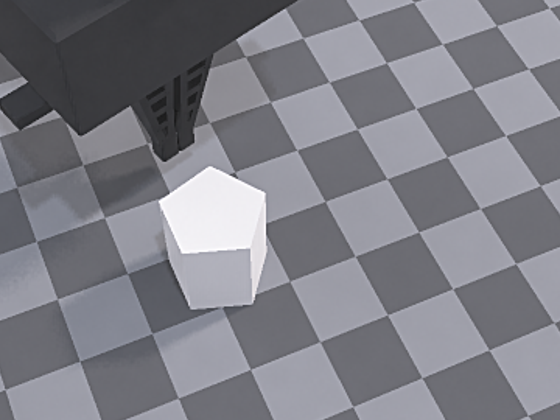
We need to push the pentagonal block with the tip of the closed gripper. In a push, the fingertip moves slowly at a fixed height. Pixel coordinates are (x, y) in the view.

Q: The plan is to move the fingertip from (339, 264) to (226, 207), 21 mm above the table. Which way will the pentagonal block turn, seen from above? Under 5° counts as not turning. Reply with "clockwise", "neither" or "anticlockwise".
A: anticlockwise
